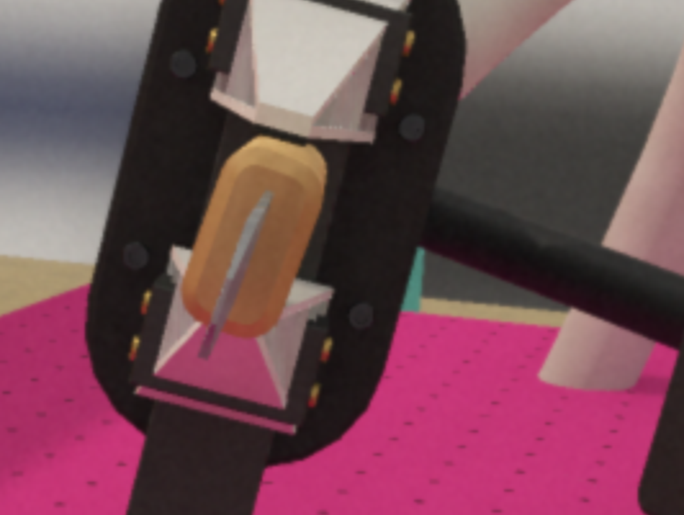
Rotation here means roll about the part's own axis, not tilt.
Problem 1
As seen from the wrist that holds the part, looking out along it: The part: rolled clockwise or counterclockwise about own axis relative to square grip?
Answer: counterclockwise

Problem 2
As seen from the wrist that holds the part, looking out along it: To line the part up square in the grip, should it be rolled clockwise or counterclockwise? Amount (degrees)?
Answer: 5 deg clockwise

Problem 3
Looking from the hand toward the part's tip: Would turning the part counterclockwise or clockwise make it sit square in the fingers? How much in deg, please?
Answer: 5 deg clockwise
